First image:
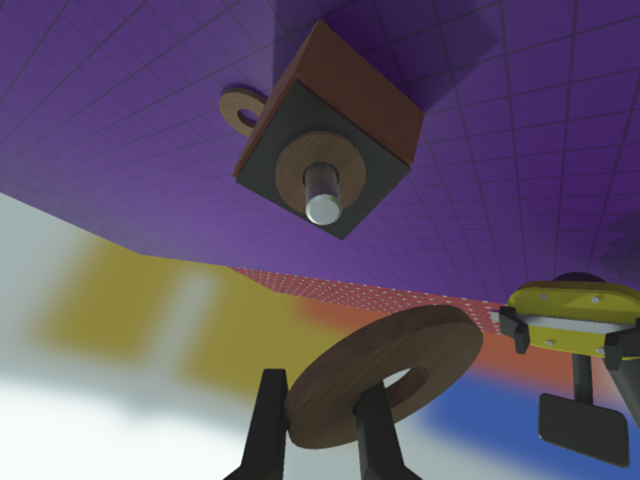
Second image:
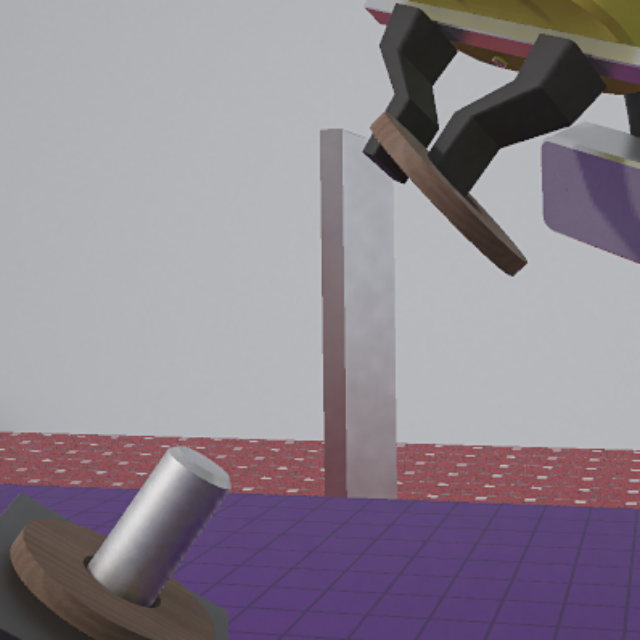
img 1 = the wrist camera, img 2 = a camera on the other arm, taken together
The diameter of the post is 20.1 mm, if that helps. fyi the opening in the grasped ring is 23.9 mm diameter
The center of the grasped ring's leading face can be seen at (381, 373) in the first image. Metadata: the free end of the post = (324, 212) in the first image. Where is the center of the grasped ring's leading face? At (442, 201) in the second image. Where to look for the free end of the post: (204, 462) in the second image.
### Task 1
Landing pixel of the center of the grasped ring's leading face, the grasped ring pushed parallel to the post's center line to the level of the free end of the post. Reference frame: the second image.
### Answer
(246, 490)
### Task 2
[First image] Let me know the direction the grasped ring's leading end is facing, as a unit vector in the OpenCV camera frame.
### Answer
[-0.35, -0.60, 0.72]
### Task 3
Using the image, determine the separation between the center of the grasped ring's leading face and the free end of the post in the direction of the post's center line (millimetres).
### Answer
96.4 mm
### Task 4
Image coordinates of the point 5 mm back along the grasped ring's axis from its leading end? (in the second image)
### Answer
(455, 189)
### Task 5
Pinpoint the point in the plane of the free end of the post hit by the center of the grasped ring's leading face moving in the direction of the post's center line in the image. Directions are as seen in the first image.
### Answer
(343, 197)
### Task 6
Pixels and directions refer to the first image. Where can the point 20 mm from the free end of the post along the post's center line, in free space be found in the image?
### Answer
(326, 234)
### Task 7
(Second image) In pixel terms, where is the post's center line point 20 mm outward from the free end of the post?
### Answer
(246, 400)
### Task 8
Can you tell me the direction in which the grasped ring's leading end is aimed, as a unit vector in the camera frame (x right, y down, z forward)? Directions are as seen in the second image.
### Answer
[-0.73, 0.68, 0.11]
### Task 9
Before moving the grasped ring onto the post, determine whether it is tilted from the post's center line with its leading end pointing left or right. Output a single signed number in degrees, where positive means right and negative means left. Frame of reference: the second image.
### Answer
-12
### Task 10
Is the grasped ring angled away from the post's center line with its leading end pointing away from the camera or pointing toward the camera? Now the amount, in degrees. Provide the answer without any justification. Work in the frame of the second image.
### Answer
Away, 14 deg
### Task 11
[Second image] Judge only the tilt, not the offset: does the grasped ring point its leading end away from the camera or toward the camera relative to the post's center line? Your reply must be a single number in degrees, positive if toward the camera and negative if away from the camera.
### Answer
-14
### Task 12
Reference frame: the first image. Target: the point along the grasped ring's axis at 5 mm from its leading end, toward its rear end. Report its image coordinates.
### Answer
(390, 390)
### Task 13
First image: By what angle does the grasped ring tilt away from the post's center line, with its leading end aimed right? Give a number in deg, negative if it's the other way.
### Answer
-18
